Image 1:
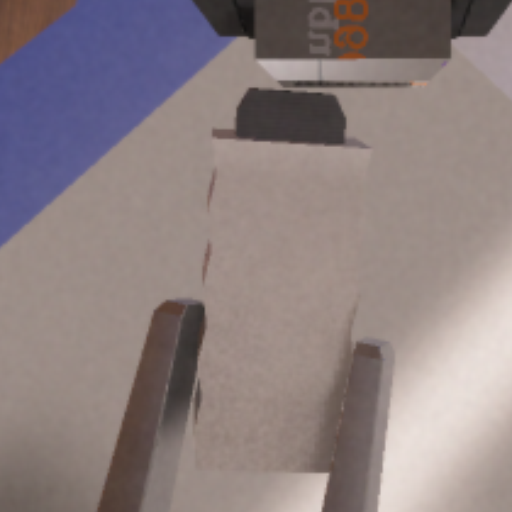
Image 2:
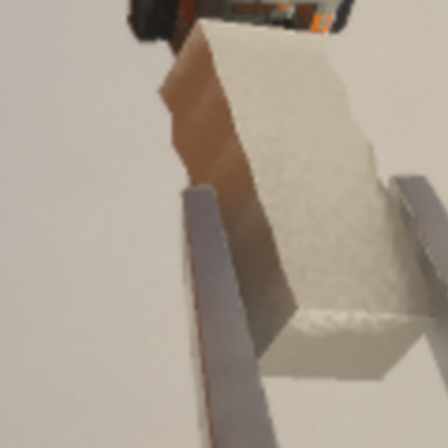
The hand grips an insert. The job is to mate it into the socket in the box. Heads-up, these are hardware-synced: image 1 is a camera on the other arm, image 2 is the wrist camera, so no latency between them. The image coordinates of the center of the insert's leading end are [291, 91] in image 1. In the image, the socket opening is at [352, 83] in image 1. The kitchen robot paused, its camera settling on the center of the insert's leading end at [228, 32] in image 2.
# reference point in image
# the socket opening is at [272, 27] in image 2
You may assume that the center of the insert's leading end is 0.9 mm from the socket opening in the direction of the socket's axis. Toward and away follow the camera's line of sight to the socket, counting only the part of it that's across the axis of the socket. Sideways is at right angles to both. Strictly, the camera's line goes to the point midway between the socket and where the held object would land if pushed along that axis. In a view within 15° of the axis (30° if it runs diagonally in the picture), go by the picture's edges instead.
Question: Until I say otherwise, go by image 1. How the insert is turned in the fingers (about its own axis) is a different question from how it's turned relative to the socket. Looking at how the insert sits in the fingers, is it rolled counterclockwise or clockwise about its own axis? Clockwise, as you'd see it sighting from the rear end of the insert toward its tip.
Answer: Clockwise
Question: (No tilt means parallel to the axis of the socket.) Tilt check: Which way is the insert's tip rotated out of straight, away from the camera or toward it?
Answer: The tip is rotated 5° toward the camera.
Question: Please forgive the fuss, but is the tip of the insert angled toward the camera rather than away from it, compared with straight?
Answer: Yes
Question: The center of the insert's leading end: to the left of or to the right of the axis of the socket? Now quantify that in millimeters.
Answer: Left, 7.3 mm
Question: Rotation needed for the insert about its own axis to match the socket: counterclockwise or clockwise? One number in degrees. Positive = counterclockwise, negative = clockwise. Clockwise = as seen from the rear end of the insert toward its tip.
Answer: +8
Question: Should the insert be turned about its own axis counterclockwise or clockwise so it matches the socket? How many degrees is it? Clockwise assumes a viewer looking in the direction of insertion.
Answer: Counterclockwise, 8°
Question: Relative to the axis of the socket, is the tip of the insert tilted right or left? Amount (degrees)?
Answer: Right, 5°
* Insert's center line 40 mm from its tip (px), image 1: [268, 413]
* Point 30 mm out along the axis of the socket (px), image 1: [352, 332]
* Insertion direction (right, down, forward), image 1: [0.00, -1.00, -0.03]
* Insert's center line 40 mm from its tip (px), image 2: [326, 304]
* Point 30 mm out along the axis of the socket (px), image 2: [373, 200]
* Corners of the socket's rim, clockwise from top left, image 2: [236, 8], [322, 5], [307, 45], [222, 49]
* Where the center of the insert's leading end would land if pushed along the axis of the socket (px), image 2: [225, 27]
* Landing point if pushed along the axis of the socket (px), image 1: [291, 83]
